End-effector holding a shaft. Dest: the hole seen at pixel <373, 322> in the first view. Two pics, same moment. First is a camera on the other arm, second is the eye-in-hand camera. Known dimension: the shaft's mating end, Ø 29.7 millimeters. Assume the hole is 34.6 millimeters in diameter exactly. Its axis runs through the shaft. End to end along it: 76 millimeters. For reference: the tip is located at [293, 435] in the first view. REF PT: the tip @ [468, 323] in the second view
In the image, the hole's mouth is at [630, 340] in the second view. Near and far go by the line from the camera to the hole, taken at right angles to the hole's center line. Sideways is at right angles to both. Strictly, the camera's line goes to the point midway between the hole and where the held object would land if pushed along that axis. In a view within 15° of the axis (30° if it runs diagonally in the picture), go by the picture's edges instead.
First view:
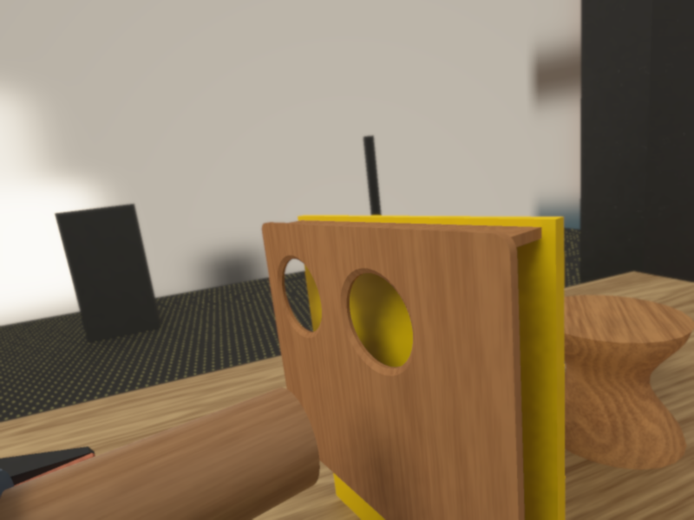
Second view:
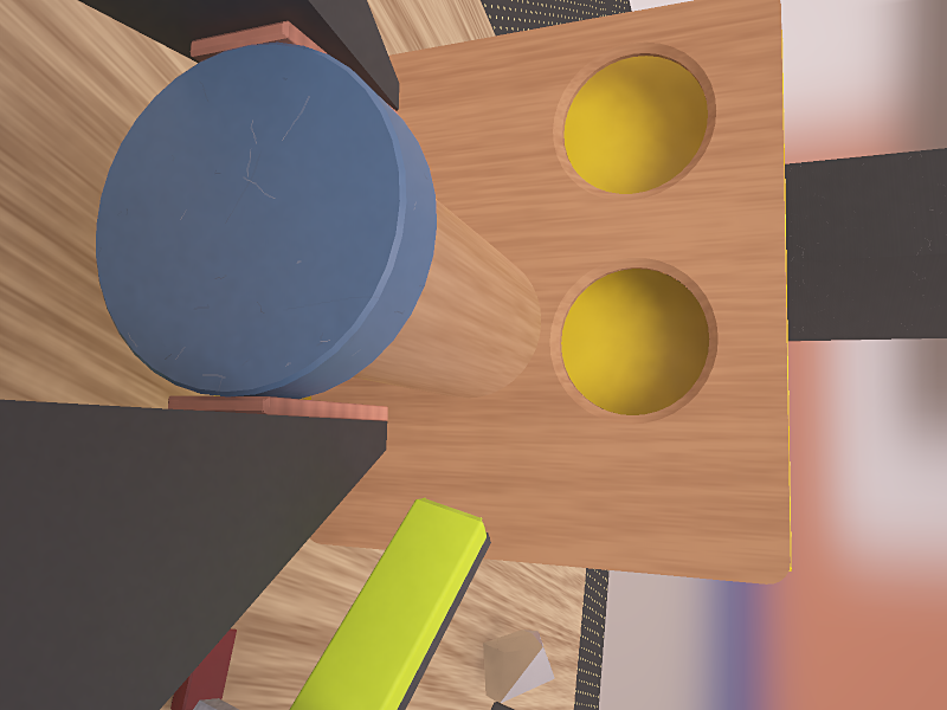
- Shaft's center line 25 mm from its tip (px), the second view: [420, 300]
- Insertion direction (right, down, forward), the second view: [0.38, 0.10, 0.92]
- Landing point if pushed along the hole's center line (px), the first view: [381, 388]
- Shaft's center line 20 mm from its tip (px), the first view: [230, 464]
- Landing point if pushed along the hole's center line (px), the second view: [525, 344]
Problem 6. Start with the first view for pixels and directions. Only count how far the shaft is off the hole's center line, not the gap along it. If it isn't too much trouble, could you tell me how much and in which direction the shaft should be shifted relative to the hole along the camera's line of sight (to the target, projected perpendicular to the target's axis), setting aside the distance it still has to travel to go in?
12.8 mm toward the camera
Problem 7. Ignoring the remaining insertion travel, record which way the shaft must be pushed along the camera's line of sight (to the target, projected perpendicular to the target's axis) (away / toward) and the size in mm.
Toward, 12.8 mm
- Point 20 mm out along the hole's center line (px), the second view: [612, 328]
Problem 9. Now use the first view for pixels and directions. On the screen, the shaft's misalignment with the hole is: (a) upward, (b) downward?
(b) downward
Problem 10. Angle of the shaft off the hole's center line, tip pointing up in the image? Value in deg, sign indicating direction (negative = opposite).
-3
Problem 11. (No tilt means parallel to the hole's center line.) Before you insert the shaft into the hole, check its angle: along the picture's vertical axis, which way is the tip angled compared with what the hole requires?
Down
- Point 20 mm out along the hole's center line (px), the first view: [326, 341]
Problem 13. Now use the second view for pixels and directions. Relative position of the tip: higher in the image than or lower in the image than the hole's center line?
Lower
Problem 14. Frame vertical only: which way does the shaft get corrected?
Toward the top
